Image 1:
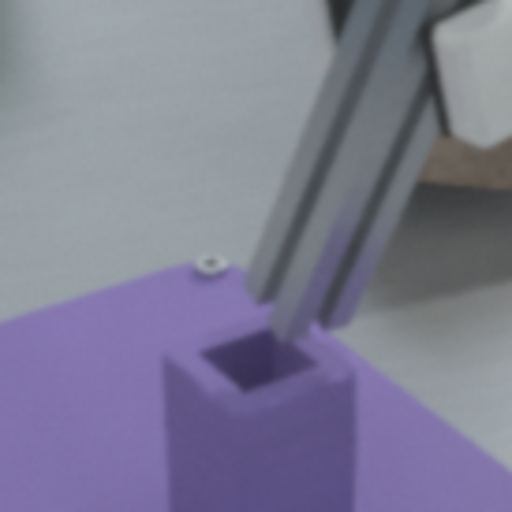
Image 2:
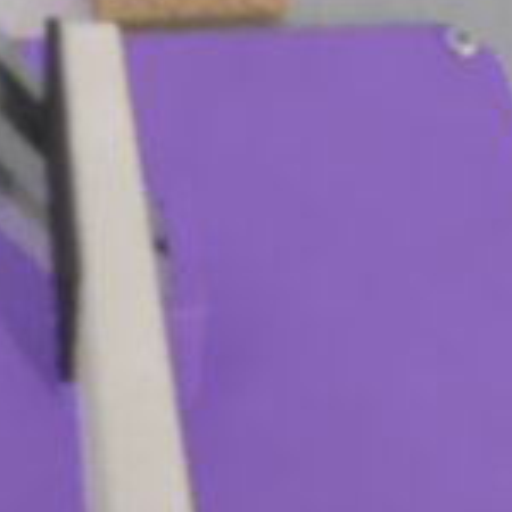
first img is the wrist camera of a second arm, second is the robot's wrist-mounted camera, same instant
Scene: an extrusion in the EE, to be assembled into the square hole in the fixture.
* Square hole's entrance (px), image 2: (122, 242)
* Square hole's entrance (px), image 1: (258, 358)
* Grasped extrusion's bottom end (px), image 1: (294, 305)
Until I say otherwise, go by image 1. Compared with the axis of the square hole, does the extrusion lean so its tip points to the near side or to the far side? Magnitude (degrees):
Far side, 17°
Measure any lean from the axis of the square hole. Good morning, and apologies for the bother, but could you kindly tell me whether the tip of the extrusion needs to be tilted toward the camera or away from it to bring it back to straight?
Toward
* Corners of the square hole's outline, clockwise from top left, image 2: (75, 203), (162, 200), (172, 284), (81, 287)
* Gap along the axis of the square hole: 5.9 mm
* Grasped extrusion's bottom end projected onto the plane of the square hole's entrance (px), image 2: (126, 285)
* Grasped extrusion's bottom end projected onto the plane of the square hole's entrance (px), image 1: (295, 346)
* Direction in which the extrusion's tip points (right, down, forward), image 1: [-0.24, 0.71, 0.66]
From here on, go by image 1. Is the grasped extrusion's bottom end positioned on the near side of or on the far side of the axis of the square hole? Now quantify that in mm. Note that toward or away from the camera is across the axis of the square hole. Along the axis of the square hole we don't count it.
Far side, 2.9 mm
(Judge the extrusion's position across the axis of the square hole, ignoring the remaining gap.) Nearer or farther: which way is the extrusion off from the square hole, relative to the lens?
Farther
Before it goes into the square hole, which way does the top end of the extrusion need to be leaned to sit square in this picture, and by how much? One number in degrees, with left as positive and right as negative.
17°
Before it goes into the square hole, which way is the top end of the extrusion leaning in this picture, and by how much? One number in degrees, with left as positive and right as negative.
-17°
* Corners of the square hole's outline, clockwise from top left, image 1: (196, 352), (272, 326), (321, 365), (244, 393)
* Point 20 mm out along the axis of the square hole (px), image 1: (255, 216)
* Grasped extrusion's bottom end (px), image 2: (126, 259)
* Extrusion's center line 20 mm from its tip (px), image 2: (58, 190)
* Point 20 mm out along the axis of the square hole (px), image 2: (123, 150)
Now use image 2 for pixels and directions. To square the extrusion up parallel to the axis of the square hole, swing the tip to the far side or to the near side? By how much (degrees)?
Near side, 8°
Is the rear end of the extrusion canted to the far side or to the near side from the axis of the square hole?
Near side
